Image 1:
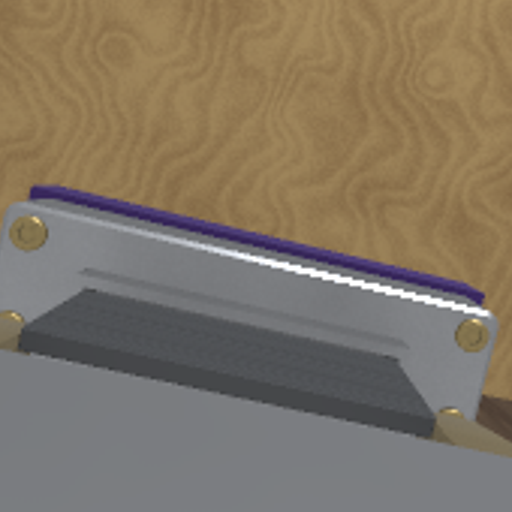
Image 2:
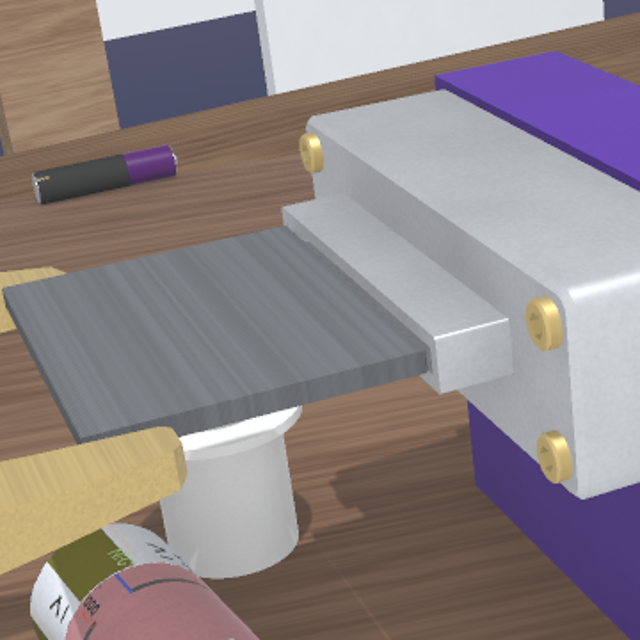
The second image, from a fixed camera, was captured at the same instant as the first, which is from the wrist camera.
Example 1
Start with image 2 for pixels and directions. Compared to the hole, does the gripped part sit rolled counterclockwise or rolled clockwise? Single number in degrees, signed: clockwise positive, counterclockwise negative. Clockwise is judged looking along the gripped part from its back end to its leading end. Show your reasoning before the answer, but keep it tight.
Across its leading end, its midline runs from (349, 281) to (351, 301)
Matched to the hole, that would run from (349, 281) to (351, 301)
So it's rolled about 0°
Answer: 0
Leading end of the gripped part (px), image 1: (241, 334)
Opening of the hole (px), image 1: (242, 334)
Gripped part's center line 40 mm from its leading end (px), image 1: (234, 376)
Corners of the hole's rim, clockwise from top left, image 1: (83, 287), (399, 358), (394, 378), (78, 308)
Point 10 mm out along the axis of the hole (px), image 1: (241, 343)
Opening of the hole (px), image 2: (352, 291)
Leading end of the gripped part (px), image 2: (350, 291)
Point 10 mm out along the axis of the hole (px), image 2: (288, 306)
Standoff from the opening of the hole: 0.3 mm
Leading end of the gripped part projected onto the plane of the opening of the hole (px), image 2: (352, 291)
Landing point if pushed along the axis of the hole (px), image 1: (241, 334)
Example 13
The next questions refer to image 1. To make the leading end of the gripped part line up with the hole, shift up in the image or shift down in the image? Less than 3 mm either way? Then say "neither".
neither
